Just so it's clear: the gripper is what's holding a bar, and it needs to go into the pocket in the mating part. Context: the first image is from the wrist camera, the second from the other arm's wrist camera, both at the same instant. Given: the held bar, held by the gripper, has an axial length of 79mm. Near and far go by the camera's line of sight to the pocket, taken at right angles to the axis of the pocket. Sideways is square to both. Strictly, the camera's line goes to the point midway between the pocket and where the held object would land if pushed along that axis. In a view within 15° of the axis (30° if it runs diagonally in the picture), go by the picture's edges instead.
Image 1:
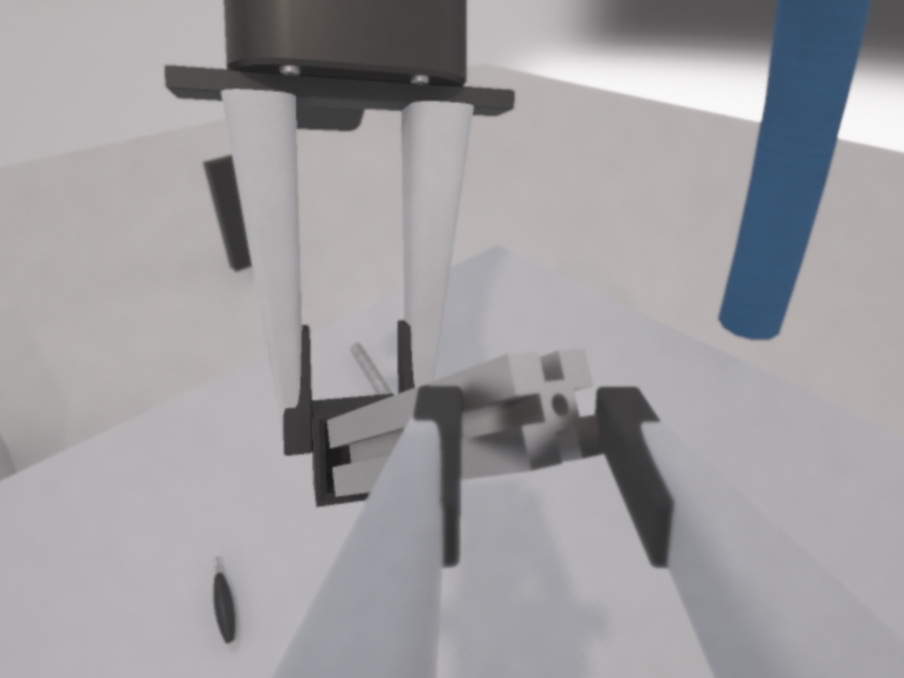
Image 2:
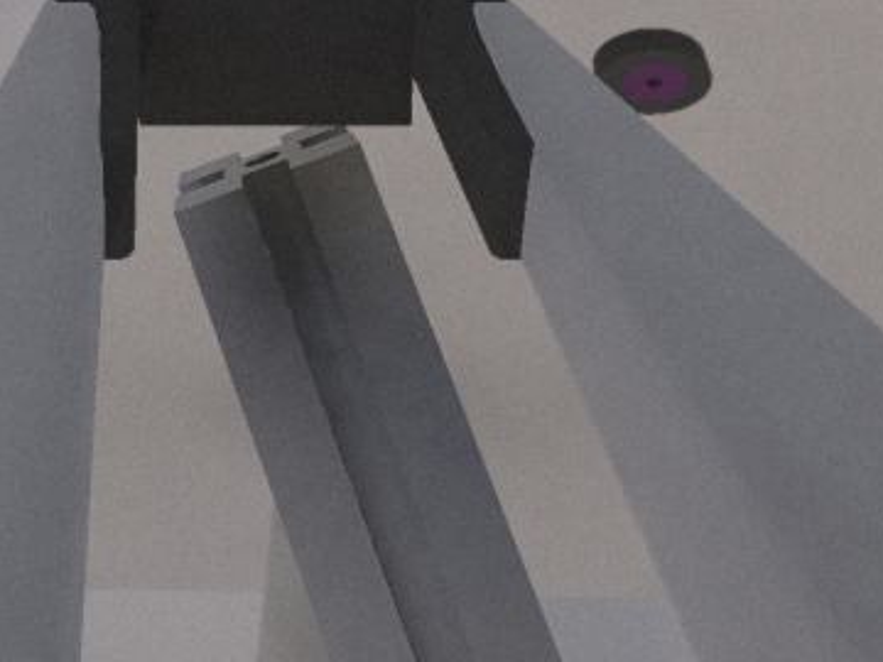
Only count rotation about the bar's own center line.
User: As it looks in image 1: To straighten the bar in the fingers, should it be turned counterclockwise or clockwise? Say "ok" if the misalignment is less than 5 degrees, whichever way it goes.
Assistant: Clockwise
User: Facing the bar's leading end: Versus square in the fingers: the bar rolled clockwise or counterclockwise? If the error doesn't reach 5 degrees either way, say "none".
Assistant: Clockwise
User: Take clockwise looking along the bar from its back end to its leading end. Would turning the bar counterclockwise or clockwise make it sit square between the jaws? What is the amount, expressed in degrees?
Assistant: 12.8 degrees clockwise
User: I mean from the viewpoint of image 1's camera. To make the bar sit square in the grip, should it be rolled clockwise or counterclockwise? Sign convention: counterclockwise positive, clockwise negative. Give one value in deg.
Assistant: -12.8
